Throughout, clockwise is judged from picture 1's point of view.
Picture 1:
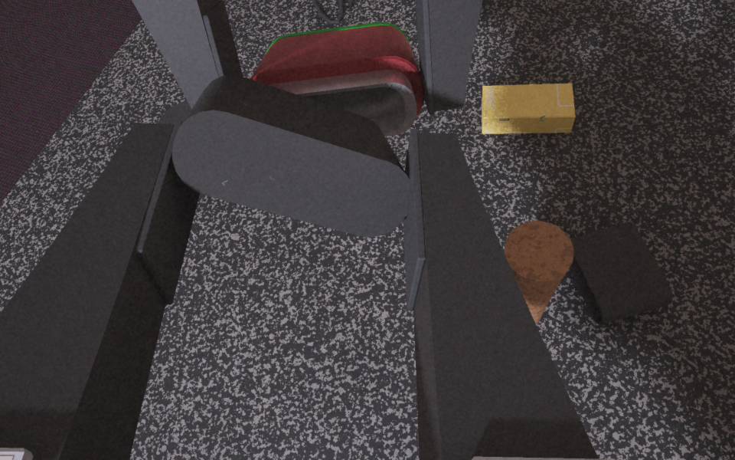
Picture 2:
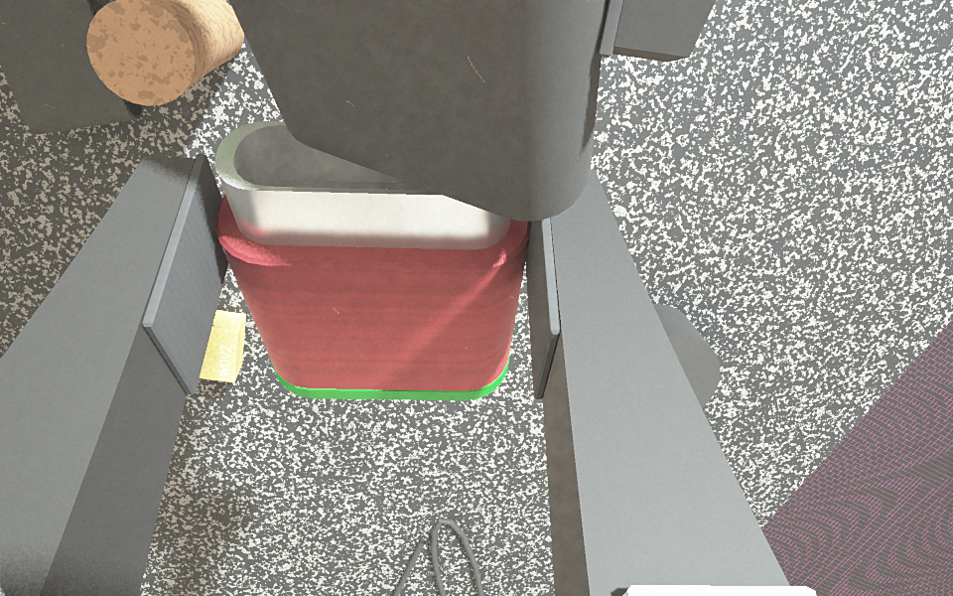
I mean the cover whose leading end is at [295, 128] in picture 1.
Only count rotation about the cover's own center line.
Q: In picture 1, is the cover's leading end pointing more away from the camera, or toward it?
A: Away

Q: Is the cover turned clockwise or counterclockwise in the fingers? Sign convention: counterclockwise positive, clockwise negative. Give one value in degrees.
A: -18

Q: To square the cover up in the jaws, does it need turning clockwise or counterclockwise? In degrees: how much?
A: Counterclockwise, 18°
